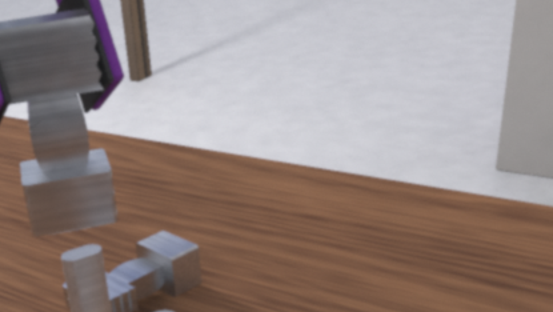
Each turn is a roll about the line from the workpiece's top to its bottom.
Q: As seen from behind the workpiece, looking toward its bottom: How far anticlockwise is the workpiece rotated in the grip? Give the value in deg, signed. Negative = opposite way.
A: -17

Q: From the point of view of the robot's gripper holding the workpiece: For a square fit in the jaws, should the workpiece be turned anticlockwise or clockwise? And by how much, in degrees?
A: 17° anticlockwise
